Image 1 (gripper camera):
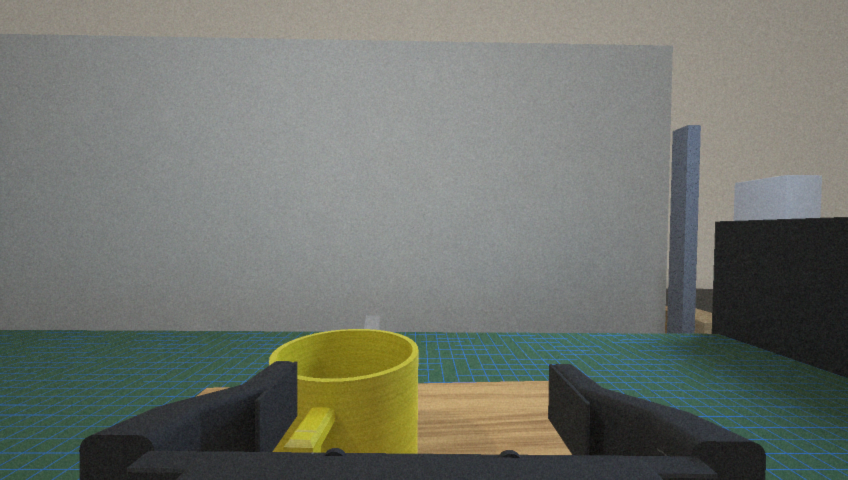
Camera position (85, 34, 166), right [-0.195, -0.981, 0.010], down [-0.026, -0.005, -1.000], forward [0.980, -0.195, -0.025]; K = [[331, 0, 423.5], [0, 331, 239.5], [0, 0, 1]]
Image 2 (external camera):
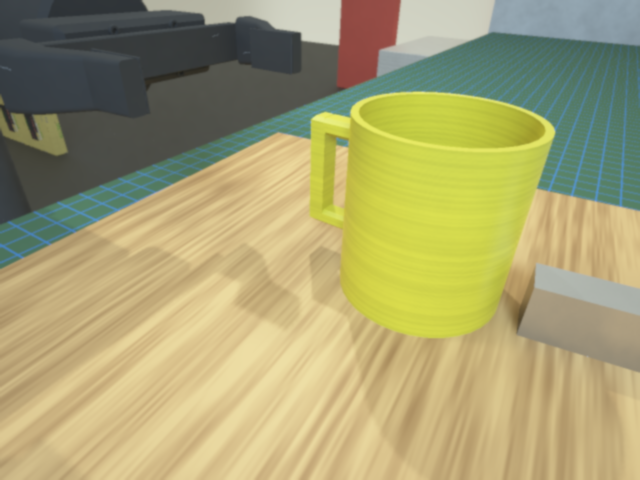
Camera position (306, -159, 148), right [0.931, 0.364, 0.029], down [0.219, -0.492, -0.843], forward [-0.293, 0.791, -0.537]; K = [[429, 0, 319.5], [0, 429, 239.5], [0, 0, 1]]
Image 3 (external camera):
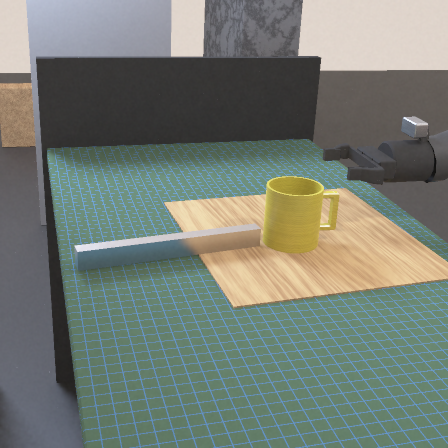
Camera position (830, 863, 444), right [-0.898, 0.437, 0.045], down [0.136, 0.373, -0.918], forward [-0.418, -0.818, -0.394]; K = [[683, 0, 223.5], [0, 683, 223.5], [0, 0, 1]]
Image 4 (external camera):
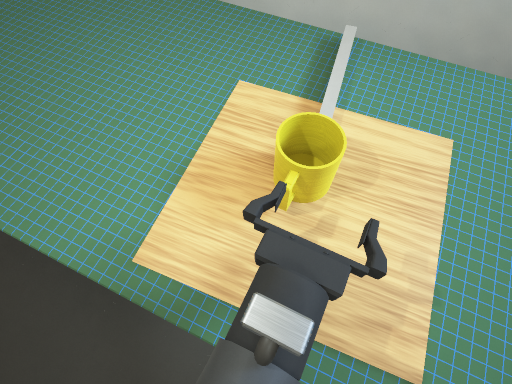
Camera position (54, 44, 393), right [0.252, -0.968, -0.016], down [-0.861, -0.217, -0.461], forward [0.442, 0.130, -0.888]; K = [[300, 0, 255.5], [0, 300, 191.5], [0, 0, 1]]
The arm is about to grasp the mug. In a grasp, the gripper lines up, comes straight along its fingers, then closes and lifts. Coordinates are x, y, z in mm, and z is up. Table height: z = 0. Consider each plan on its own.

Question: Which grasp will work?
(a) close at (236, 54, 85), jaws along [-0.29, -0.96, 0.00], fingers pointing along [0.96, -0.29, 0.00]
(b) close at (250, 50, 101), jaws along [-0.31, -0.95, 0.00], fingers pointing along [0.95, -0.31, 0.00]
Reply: (a)

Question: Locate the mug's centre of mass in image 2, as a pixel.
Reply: (417, 217)

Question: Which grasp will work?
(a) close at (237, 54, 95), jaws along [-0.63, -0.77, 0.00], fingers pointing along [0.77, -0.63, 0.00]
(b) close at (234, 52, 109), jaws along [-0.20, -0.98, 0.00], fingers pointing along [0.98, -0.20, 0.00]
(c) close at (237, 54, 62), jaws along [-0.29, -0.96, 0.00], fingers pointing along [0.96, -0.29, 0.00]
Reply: (c)
